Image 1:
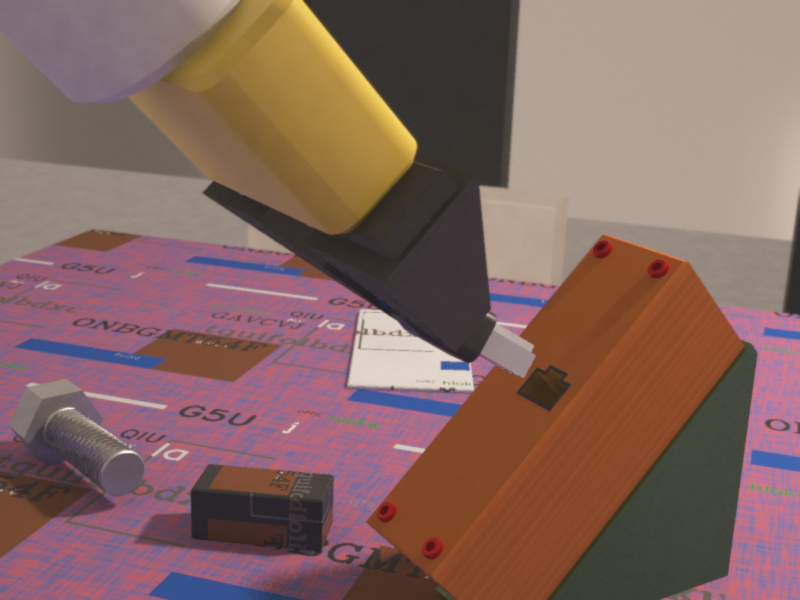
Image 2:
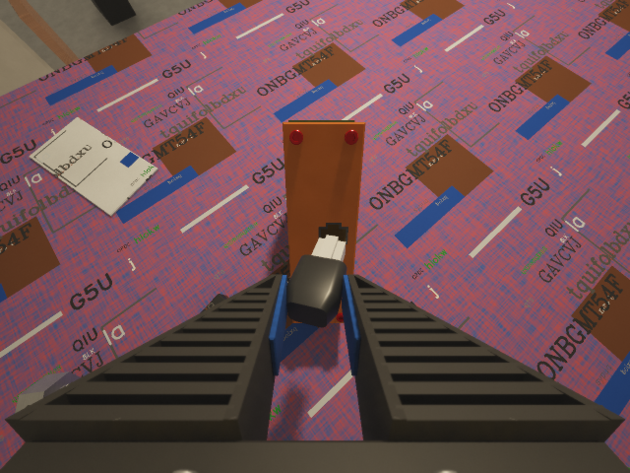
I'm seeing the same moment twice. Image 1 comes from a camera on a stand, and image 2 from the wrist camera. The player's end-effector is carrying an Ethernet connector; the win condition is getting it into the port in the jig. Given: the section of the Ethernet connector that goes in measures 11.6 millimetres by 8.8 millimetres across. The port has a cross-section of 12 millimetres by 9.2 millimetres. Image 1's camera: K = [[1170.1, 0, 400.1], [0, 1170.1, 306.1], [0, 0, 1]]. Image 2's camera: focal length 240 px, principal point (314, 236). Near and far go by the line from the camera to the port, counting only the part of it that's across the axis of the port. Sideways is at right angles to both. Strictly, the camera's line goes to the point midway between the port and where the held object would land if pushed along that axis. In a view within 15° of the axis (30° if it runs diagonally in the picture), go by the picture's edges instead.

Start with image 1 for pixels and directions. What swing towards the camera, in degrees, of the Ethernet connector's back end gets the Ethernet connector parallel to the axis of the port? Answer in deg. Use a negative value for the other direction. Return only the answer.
13
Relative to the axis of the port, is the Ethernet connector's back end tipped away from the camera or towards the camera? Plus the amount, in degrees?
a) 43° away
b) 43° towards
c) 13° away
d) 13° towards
c
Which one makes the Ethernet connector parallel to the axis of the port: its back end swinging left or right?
Right
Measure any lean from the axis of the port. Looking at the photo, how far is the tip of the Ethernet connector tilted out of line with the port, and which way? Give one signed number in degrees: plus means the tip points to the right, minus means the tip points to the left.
17°
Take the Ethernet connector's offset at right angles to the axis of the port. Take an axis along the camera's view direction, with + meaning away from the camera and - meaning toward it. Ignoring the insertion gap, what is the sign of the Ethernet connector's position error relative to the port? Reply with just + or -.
+
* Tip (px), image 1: (520, 363)
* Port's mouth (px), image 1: (543, 388)
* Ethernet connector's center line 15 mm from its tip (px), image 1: (473, 336)
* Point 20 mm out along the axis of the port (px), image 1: (504, 344)
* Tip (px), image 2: (332, 245)
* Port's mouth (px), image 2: (333, 235)
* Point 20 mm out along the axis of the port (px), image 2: (336, 256)
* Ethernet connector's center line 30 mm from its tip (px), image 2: (312, 300)
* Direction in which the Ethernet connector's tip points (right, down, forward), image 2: [0.28, -0.59, 0.75]
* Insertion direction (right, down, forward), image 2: [0.00, -0.42, 0.91]
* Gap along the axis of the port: 10.7 mm
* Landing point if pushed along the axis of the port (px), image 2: (330, 235)
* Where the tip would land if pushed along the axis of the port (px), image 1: (541, 386)
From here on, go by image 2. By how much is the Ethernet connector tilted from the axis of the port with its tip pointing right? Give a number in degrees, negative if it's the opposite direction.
19
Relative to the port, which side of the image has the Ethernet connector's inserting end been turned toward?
Right
